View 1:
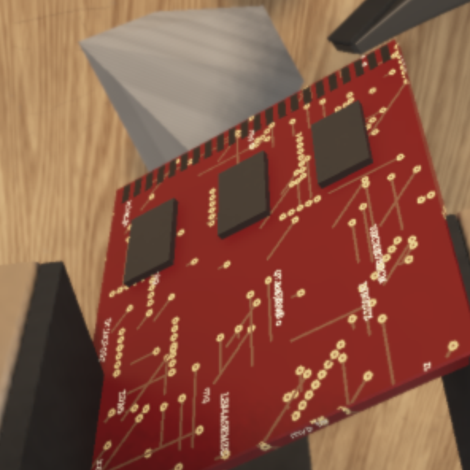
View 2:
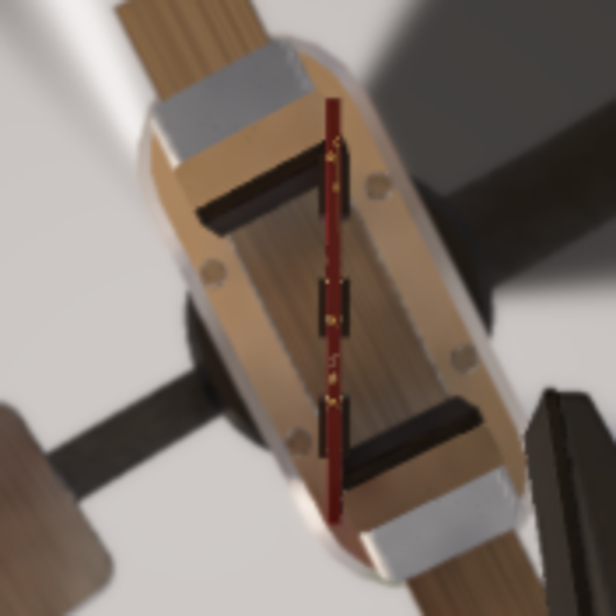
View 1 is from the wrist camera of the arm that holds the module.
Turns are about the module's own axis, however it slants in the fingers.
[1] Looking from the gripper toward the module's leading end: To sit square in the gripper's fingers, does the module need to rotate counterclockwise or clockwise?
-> clockwise
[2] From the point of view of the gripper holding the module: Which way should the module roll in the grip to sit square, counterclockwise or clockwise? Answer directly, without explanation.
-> clockwise
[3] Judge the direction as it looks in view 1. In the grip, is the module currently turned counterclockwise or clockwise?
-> counterclockwise
